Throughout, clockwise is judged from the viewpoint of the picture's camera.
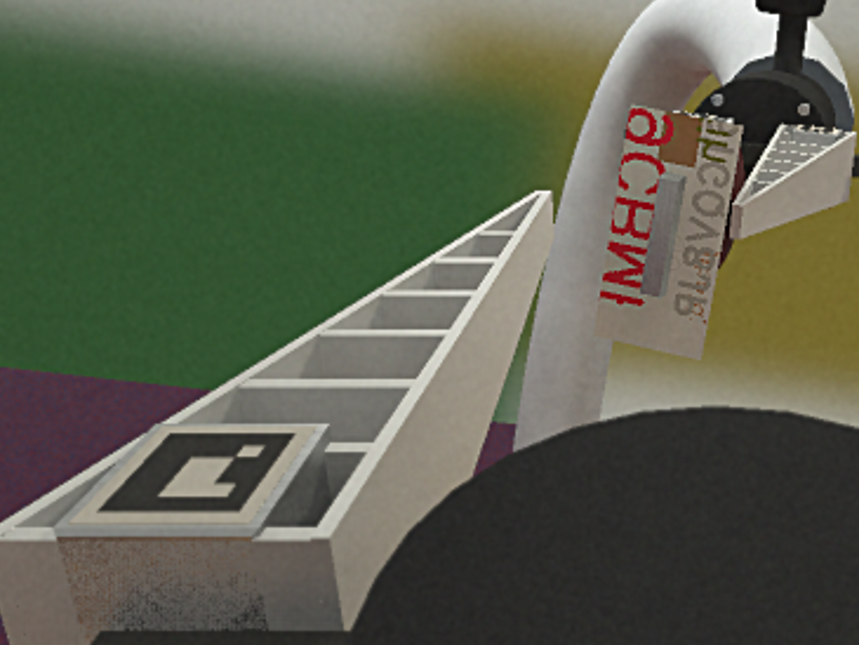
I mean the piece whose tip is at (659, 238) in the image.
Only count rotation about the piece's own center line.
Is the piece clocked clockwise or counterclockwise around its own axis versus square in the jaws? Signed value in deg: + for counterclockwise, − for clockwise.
-4
